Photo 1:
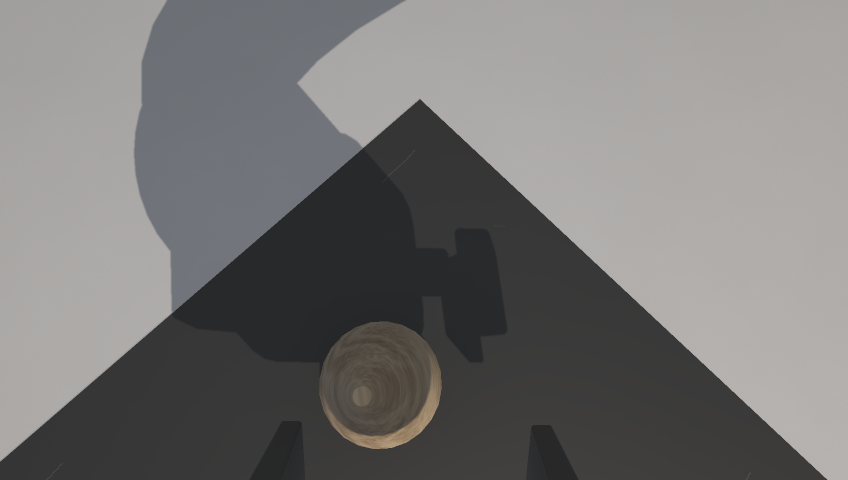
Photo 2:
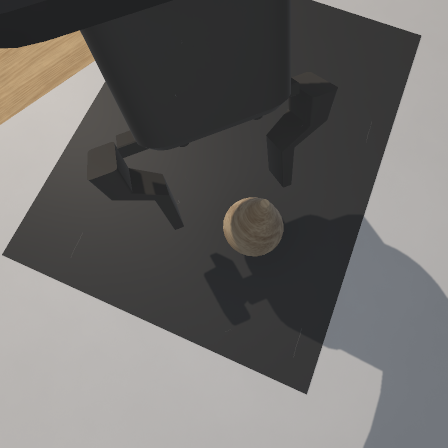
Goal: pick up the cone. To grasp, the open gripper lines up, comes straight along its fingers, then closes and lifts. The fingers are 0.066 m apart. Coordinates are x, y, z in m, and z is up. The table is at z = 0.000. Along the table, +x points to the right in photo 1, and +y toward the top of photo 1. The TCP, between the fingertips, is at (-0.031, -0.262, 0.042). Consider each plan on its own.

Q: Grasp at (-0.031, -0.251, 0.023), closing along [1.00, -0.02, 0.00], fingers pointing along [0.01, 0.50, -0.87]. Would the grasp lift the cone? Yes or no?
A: Yes

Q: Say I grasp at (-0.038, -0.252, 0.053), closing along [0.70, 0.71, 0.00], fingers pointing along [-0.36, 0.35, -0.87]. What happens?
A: It slips out as the fingers close.

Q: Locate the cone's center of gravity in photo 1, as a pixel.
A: (376, 385)

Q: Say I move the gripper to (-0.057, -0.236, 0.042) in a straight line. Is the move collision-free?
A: Yes

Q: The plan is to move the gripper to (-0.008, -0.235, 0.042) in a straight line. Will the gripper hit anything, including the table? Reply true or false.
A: true

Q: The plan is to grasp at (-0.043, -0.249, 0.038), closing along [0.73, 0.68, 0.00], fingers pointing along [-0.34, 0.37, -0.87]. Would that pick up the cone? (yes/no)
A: yes

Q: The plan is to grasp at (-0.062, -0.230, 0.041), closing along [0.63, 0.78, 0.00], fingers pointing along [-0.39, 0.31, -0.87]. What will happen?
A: It slips out of the fingers as they lift.

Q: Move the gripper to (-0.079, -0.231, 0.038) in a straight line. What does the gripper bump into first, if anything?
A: The cone

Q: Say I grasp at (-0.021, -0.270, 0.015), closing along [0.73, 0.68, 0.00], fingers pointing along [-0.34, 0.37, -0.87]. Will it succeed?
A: No.

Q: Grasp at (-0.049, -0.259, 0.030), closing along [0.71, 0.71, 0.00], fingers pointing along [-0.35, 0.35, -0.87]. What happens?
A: It's held firmly, and lifts cleanly.

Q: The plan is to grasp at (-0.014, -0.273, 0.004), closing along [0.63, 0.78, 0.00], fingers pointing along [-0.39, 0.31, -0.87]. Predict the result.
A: A finger hits the table on the way in.

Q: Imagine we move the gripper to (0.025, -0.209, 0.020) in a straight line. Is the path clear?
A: No.

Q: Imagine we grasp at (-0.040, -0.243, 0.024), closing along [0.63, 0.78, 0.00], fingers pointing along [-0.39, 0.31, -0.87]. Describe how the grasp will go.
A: It's held firmly, and lifts cleanly.

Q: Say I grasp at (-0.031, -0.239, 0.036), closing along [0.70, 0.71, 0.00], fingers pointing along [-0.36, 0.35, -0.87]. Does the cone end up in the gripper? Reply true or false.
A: true
